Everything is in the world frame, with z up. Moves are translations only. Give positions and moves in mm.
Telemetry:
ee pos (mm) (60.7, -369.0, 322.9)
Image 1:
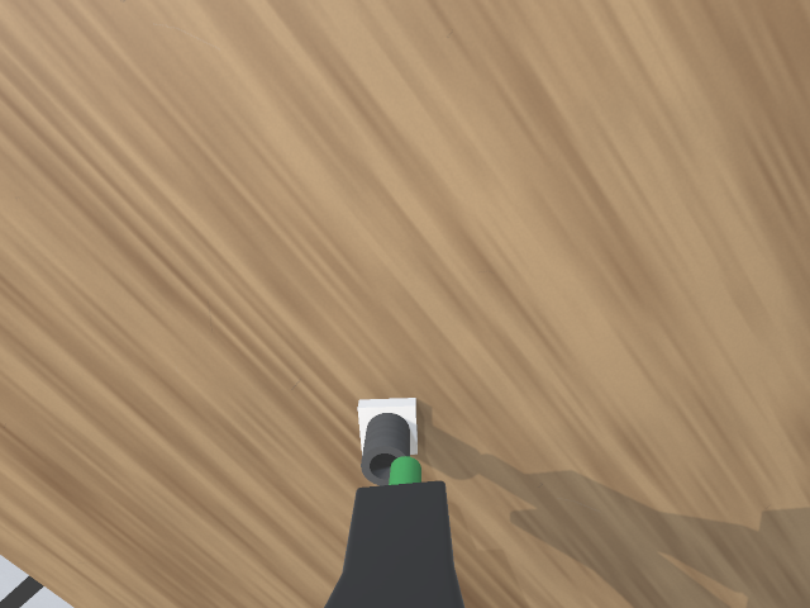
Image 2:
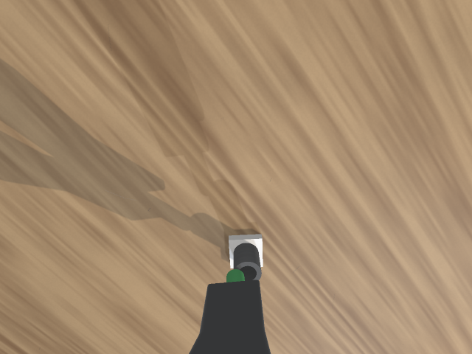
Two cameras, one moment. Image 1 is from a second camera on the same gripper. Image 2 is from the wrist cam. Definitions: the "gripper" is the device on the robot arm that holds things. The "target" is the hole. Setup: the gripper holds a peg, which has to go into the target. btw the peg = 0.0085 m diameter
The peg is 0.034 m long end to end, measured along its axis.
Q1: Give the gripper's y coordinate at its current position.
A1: -369.0
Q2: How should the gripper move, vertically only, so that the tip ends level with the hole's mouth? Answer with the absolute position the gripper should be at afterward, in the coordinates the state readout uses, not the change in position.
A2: (60.7, -369.0, 321.4)
